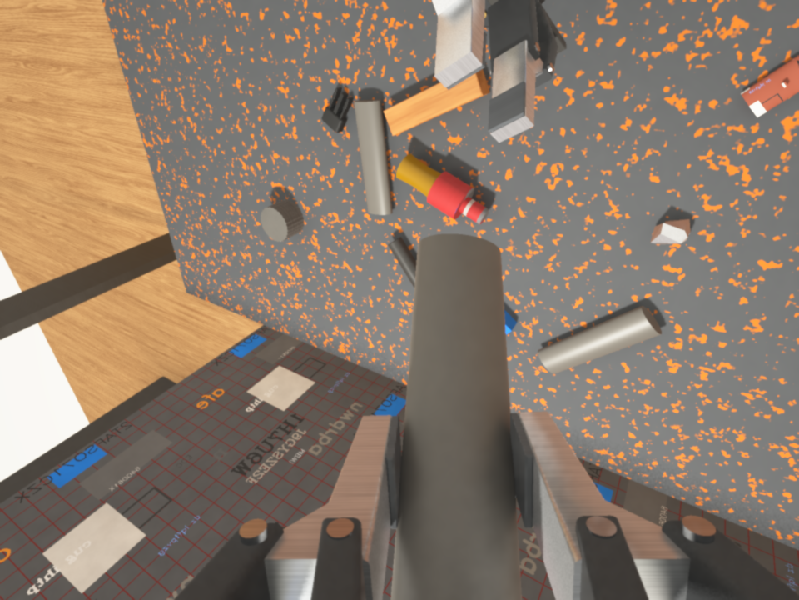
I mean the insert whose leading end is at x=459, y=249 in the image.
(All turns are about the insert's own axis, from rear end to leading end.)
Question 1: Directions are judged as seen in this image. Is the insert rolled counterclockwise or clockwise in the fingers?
clockwise
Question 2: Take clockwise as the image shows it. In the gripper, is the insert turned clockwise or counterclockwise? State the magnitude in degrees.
11 degrees clockwise
